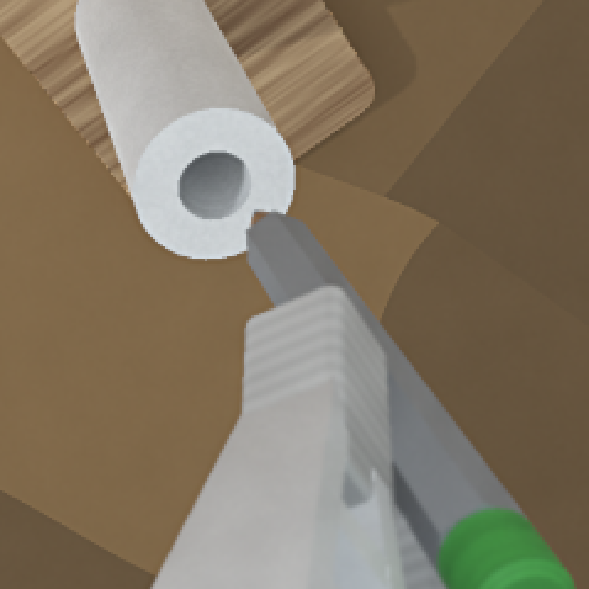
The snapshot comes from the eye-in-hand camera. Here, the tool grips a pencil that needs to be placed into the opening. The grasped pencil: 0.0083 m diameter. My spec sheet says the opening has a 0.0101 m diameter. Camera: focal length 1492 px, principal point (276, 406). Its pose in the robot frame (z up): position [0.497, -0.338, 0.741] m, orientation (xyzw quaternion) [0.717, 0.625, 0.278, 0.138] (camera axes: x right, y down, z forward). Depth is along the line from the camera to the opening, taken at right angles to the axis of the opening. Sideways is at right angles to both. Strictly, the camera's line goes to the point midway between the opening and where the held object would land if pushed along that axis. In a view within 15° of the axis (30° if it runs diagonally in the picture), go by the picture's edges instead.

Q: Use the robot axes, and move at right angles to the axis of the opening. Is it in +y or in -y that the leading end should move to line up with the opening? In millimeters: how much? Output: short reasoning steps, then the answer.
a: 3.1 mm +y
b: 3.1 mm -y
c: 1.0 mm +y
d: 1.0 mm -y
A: Move right ≈ -3.4 mm, along [-0.31, 0.95, 0.00]
Move away from the camera ≈ 0.4 mm, along [0.95, 0.31, 0.00]
y: -3.4 × 0.95 + 0.4 × 0.31 = -3.1 mm
Answer: b
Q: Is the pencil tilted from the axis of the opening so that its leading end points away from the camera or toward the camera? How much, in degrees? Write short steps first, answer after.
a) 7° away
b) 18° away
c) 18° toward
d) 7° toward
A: If it were straight, the pencil would be seen about 29° from end-on
It's seen about 22° from end-on
Its tail end leans 29 - 22 = 7° toward the camera, so its leading end points away from the camera
Answer: a
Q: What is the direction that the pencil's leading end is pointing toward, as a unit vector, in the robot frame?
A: [0.14, -0.01, -0.99]
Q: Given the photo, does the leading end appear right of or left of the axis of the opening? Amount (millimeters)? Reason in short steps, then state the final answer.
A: Leading end at (256, 213), opening at (215, 186)
Gap along the axis ≈ 12.4 mm
Pushed straight in, it lands at (236, 173)
Its miss has a component of 24.8 px right
Scale that way ≈ 7.39 px/mm
Offset = 24.8 / 7.39 = 3.4 mm
Answer: 3.4 mm right
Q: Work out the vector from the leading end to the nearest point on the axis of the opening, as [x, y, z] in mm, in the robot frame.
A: [1.4, -3.1, 0.0]
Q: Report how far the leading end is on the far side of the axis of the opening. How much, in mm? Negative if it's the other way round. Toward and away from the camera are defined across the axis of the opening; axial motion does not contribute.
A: -0.4
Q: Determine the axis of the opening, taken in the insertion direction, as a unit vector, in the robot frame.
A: [0.00, 0.00, -1.00]
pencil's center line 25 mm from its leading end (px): (302, 281)
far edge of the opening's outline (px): (229, 215)
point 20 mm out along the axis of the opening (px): (246, 254)
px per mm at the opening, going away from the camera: 6.6
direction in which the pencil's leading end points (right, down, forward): [-0.22, -0.42, 0.88]
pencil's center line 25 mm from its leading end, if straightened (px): (302, 309)
